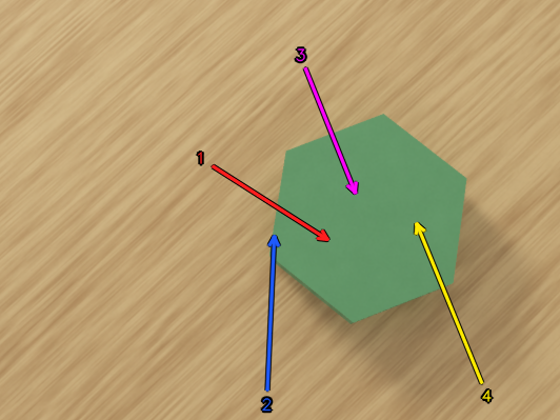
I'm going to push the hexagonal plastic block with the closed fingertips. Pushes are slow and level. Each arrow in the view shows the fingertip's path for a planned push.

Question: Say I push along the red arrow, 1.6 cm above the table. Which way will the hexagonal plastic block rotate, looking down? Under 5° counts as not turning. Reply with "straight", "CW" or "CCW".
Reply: CCW
